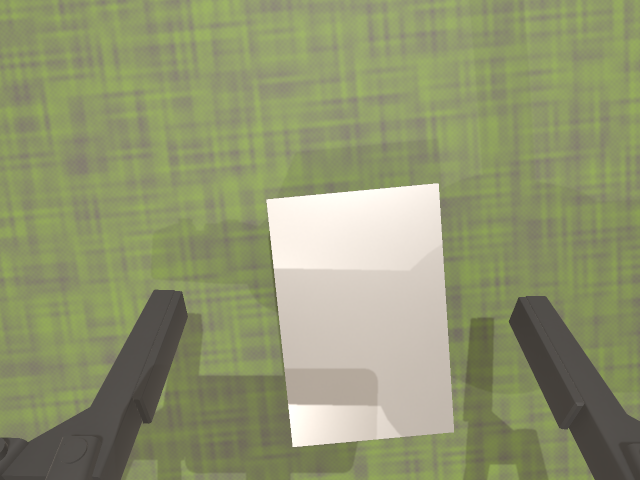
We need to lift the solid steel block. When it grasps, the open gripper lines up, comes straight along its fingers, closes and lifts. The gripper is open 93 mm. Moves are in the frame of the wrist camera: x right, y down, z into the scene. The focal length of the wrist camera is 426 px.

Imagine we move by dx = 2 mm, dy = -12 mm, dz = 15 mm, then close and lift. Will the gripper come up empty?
No.

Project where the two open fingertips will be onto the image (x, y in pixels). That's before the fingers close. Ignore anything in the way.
[206, 259] and [497, 265]

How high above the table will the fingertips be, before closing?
13 mm

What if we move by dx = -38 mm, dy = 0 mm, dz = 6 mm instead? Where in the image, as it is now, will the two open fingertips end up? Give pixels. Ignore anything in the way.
[63, 300] and [375, 305]

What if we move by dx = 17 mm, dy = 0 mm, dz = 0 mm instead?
[244, 303] and [570, 308]
